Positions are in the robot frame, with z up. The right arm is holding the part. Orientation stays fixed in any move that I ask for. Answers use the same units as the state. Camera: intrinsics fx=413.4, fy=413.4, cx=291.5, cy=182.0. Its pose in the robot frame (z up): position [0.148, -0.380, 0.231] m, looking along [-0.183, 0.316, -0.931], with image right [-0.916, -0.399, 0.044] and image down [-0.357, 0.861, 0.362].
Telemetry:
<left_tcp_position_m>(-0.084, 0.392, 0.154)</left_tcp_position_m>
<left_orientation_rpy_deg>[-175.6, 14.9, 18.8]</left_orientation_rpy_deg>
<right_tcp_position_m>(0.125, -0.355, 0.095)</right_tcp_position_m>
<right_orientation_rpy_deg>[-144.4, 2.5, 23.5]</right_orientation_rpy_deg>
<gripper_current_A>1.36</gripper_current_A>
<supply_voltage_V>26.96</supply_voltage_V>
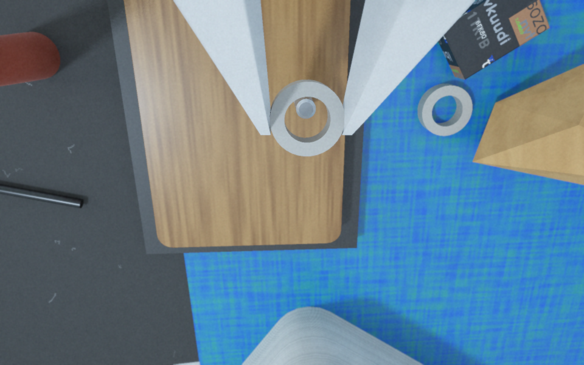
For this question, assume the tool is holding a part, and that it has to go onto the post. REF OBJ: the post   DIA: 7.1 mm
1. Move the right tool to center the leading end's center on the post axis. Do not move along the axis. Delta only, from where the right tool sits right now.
(-0.001, 0.000, 0.000)
